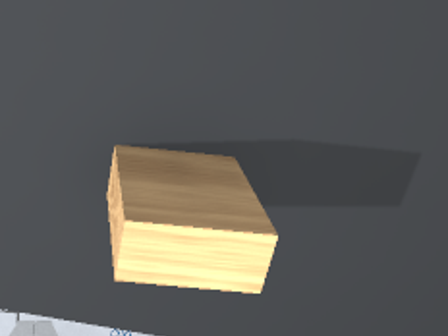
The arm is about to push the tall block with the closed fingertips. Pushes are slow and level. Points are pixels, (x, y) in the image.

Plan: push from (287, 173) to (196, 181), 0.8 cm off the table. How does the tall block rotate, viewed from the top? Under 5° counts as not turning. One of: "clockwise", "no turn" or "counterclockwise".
no turn
